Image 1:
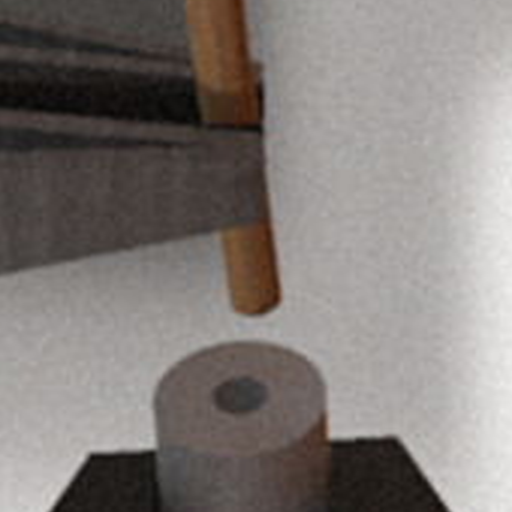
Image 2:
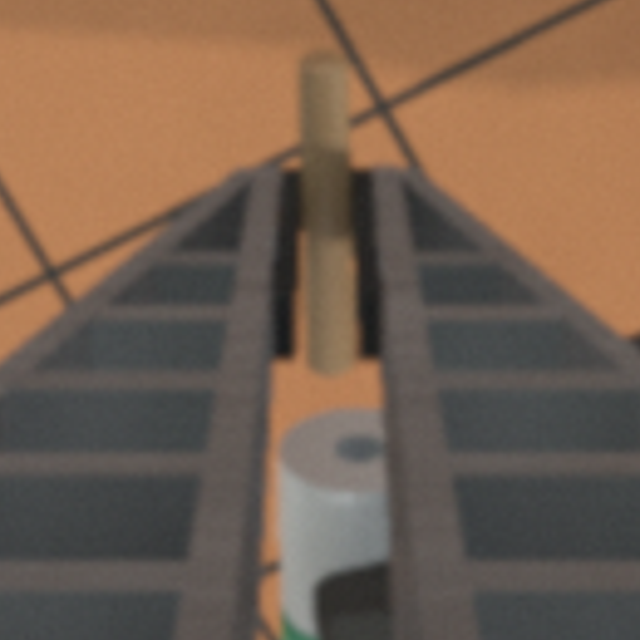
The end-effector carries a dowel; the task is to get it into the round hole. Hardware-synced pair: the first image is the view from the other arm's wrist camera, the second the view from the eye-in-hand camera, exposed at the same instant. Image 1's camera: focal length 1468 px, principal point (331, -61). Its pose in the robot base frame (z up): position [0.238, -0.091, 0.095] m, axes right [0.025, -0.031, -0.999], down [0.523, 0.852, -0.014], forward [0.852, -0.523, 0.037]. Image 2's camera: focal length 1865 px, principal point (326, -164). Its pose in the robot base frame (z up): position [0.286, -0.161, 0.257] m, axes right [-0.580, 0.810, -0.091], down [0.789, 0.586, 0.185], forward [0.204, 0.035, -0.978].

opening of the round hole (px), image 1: (240, 395)
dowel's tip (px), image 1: (256, 305)
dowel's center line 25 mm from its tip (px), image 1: (218, 28)
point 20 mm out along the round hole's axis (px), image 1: (227, 184)
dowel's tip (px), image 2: (330, 366)
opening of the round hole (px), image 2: (359, 448)
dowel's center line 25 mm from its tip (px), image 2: (324, 103)
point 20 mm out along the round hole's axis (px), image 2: (357, 234)
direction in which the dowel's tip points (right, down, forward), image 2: [0.02, 0.96, 0.28]
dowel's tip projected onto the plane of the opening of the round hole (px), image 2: (330, 438)
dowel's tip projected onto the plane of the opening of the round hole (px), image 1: (260, 374)

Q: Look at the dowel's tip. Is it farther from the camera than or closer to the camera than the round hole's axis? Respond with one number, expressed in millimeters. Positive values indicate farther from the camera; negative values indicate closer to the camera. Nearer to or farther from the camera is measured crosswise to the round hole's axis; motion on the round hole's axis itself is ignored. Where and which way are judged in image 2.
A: 2

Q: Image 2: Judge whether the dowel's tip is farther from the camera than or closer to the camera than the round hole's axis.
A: farther

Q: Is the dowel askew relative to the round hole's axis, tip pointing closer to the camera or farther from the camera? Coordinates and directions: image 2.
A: farther
